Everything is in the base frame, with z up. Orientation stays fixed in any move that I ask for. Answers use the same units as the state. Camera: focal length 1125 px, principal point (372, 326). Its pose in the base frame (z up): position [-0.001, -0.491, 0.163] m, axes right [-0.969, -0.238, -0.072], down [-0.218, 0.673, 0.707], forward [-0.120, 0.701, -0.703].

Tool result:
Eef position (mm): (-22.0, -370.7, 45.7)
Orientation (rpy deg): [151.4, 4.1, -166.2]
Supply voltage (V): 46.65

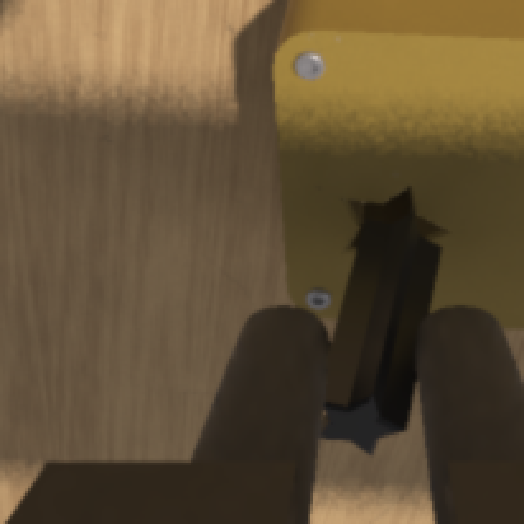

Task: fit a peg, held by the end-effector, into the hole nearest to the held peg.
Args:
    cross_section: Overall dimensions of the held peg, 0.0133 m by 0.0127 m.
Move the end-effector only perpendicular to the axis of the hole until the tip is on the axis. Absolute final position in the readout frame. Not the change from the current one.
(-20.5, -369.6, 45.7)
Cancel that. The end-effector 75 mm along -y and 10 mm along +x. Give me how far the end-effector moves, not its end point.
(10.0, -75.0, 0.0)
